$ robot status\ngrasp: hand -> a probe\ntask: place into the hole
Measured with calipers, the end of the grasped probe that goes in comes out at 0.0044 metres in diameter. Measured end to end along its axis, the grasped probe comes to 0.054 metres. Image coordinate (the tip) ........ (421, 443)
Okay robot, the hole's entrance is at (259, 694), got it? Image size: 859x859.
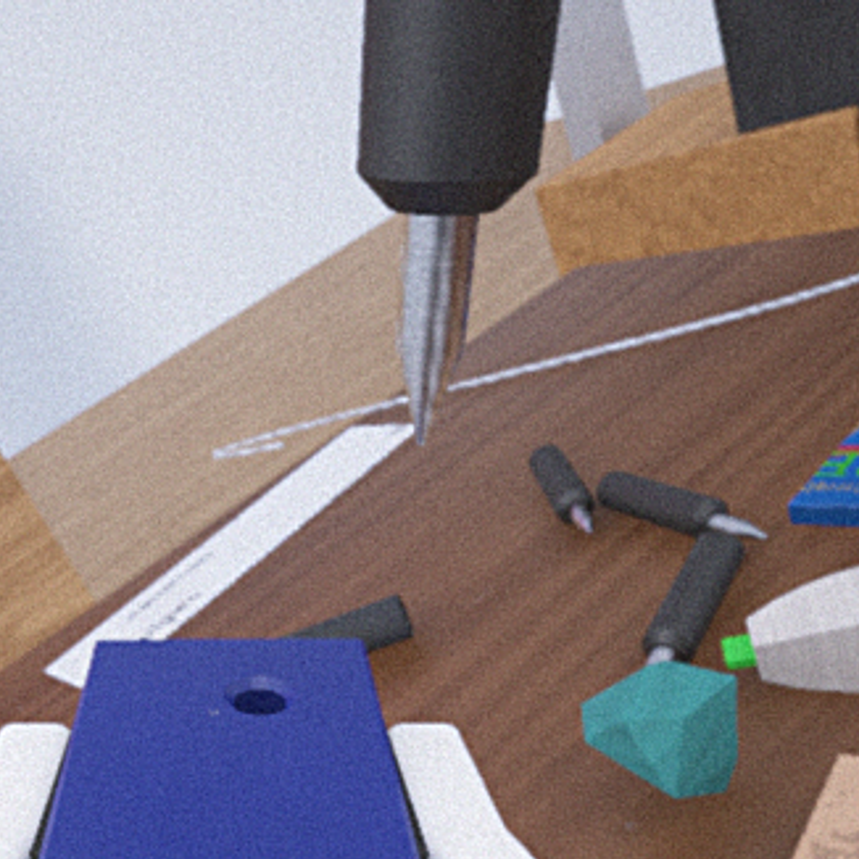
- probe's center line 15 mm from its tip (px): (442, 203)
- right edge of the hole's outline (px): (286, 696)
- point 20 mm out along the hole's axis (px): (264, 477)
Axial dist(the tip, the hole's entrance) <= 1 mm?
no
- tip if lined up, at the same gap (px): (265, 413)
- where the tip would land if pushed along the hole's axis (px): (390, 744)
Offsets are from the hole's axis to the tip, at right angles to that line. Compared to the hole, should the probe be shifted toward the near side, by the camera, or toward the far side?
Toward the far side, 6.1 mm.
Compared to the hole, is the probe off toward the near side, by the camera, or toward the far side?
Toward the near side, 6.1 mm.
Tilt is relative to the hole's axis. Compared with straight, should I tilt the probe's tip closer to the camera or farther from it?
Closer to the camera.
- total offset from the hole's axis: 12.8 mm
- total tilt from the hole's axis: 3°
